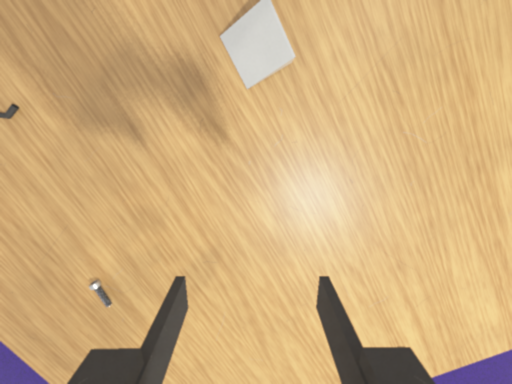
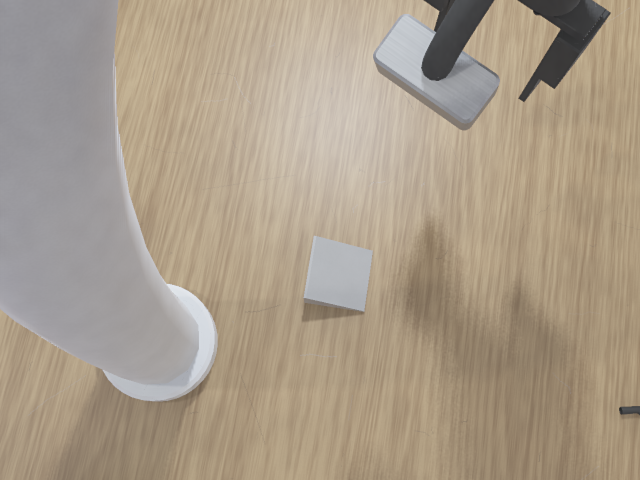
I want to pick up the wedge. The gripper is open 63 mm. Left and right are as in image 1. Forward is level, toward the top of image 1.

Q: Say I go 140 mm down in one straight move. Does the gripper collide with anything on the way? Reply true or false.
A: false
